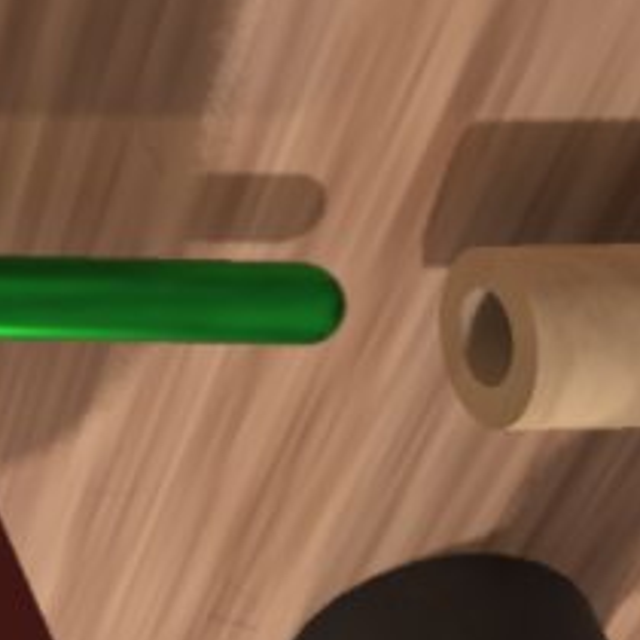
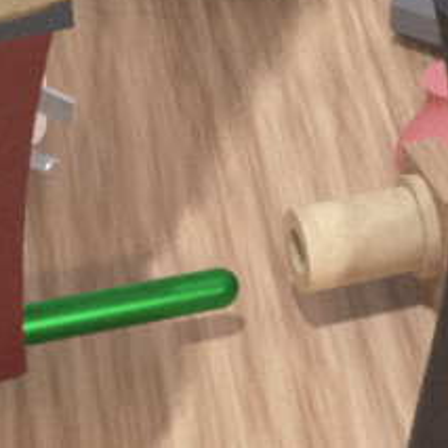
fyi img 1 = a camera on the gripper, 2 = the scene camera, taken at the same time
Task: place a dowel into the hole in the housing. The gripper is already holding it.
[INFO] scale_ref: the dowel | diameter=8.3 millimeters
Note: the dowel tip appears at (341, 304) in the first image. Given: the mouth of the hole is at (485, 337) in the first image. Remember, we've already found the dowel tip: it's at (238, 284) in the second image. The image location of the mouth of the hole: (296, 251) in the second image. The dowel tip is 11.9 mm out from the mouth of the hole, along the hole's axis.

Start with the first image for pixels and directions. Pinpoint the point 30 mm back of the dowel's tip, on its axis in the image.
(41, 298)

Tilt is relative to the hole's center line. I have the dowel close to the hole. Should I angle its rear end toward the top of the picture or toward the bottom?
Bottom

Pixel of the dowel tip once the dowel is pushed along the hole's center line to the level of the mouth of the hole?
(460, 302)

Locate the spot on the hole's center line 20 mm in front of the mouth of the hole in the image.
(278, 341)

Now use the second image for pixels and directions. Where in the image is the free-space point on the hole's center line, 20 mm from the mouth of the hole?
(198, 271)

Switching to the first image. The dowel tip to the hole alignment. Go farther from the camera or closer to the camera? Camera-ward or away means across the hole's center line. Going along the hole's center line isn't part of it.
Closer

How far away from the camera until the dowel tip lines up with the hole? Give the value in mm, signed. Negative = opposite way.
-4

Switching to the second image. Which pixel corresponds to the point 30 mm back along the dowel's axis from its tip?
(85, 313)

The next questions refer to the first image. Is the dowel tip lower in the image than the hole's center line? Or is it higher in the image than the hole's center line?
Higher

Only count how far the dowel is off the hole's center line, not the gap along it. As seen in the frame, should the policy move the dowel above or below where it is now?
Below

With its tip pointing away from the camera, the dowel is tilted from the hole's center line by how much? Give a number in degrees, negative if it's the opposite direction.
1

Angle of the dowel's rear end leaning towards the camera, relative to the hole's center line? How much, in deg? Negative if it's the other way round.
1

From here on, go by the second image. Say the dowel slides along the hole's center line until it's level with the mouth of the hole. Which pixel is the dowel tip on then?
(296, 272)

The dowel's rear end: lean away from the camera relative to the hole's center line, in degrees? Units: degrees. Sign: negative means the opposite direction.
2
